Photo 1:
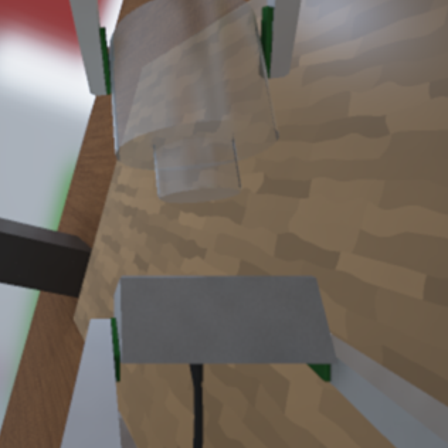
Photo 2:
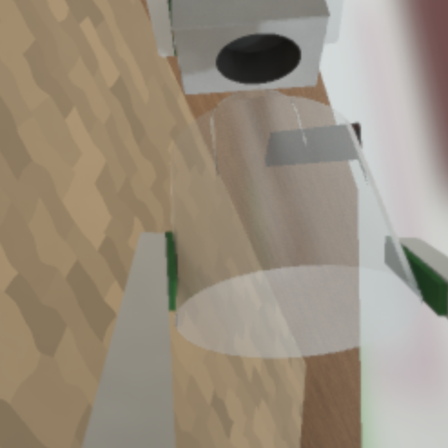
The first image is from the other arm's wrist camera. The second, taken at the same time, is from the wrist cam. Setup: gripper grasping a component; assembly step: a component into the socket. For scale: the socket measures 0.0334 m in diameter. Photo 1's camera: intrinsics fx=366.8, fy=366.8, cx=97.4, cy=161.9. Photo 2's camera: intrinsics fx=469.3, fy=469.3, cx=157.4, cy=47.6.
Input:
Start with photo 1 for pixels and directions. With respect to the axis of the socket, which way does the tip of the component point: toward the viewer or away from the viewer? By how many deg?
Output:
10 degrees away
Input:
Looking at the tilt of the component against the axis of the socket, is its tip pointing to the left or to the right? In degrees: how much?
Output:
0 degrees
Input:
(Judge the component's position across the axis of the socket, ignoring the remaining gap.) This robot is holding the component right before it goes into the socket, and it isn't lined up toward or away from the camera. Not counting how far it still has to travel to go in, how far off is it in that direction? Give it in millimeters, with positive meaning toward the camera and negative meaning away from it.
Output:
+6.6 mm
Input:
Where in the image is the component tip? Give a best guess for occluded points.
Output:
(199, 196)
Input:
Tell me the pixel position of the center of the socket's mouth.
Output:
(188, 286)
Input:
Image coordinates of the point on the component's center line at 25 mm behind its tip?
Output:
(191, 131)
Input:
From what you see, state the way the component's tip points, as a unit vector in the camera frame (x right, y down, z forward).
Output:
[0.05, 0.96, -0.28]
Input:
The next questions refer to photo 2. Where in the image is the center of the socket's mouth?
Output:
(258, 60)
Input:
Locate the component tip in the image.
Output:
(252, 116)
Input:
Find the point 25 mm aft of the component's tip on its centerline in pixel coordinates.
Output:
(265, 179)
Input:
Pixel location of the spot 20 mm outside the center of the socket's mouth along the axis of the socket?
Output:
(264, 103)
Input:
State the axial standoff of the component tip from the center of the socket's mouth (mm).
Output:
29.8
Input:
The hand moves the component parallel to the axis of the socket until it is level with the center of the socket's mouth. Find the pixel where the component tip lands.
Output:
(244, 48)
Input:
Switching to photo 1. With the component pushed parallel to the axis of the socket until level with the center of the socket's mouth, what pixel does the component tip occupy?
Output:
(210, 282)
